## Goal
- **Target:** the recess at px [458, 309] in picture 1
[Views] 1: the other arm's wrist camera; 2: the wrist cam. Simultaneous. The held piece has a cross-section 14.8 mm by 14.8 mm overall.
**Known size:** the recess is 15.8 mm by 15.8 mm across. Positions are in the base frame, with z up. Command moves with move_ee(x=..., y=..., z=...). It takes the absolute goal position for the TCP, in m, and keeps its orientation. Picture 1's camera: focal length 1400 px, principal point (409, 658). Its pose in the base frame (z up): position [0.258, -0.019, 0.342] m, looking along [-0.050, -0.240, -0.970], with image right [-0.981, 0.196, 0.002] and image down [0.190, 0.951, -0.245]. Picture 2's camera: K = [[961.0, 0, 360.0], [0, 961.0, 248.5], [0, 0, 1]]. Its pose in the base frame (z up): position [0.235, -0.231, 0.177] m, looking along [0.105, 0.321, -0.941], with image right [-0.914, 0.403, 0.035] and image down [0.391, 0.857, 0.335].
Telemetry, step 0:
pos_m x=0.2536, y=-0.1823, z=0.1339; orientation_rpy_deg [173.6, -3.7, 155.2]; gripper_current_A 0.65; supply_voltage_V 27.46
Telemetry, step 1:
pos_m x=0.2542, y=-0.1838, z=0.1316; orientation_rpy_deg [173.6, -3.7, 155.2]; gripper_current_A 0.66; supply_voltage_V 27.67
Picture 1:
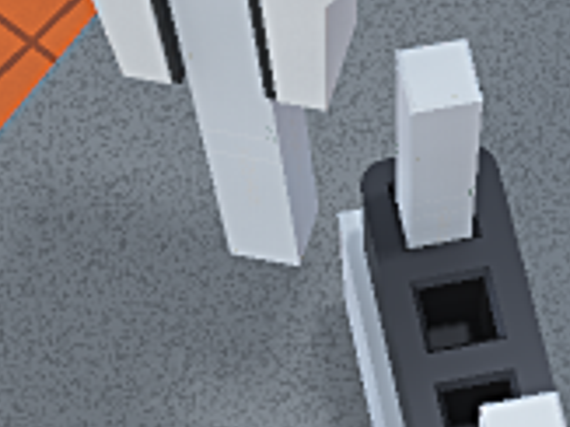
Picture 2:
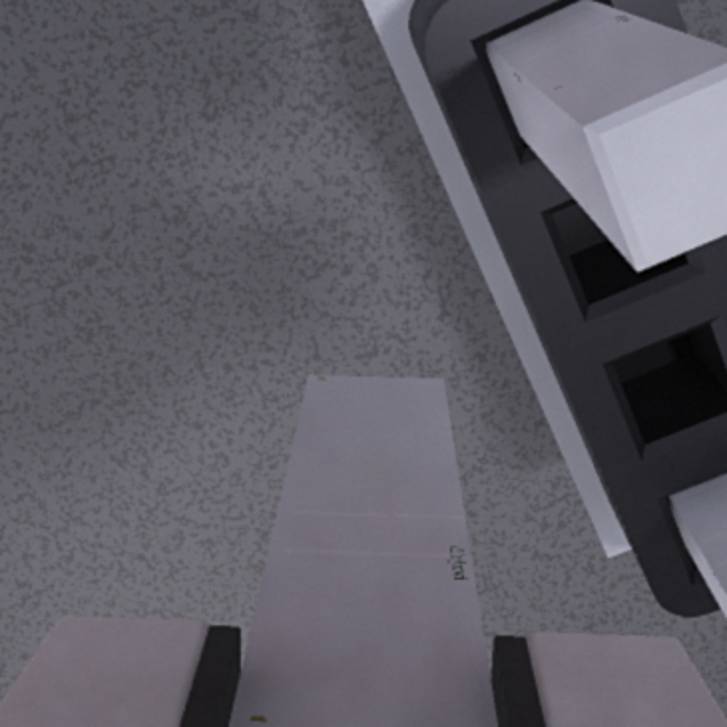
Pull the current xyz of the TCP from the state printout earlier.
x=0.2542, y=-0.1838, z=0.1316
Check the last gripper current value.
0.66 A
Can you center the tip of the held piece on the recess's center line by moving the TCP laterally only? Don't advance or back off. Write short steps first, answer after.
Now at x=0.2542, y=-0.1838, z=0.1316
Move by x=-0.0388, y=0.0060, z=0.0000
x: 0.2542 - 0.0388 = 0.2154
y: -0.1838 + 0.0060 = -0.1778
z: 0.1316 + 0.0000 = 0.1316
Answer: move_ee(x=0.2154, y=-0.1778, z=0.1316)
